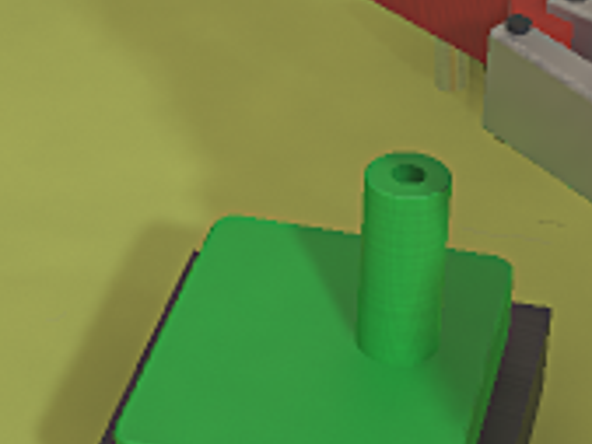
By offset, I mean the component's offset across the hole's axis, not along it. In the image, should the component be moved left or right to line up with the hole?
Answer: Left
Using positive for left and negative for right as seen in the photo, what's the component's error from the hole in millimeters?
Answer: -7 mm
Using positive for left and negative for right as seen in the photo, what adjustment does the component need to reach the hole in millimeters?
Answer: +7 mm
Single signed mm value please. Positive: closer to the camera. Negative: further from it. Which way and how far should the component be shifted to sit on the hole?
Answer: 6
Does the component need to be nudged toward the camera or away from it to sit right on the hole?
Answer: Toward it
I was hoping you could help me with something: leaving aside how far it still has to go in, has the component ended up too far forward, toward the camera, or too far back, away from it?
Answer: back
